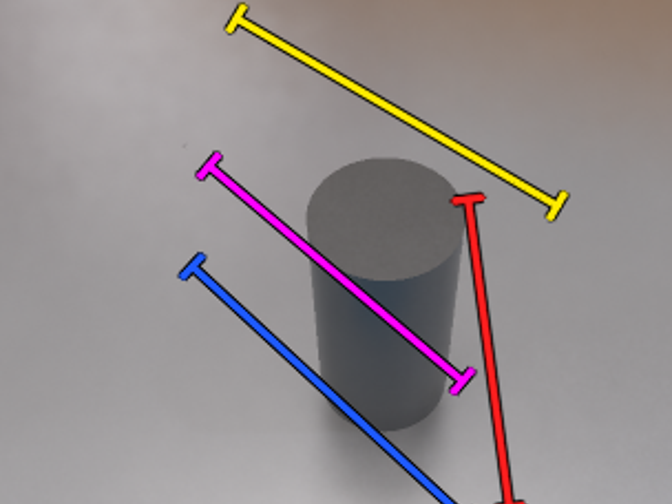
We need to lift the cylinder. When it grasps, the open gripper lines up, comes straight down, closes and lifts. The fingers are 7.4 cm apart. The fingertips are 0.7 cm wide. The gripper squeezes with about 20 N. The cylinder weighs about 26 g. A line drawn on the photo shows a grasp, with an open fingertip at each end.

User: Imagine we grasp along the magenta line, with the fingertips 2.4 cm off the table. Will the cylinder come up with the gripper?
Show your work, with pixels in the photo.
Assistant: Open fingertips: [209, 165] and [462, 381]
Way in: clear.
The fingers overlap it by 2.9 cm from their tips.
Width at the pads: 2.6 cm
Once gripped, the pads press on it head-on.
Weight: about 26 g
Center of mass: [384, 305], 0.0 cm horizontally from the middle of where it's gripped
The pads can hold that.
Answer: Yes.
